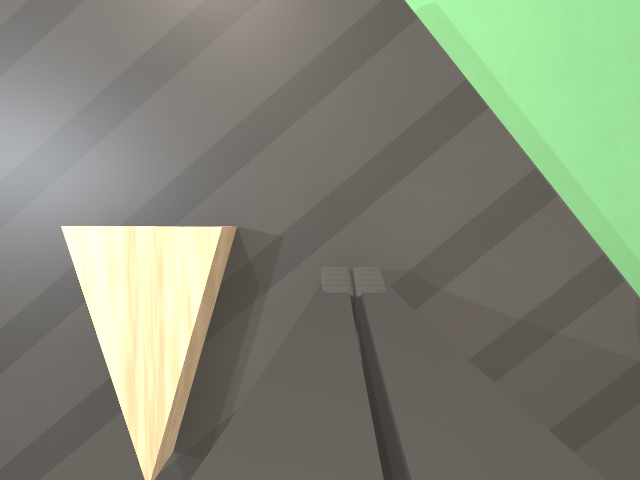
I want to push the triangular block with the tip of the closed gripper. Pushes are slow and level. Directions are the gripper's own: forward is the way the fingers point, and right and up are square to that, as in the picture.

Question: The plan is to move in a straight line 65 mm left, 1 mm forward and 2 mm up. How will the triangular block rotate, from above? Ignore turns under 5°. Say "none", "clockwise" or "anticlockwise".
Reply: anticlockwise

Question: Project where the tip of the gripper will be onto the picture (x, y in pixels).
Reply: (172, 278)

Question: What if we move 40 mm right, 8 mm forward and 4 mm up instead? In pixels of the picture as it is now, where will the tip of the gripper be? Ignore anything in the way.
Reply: (454, 263)
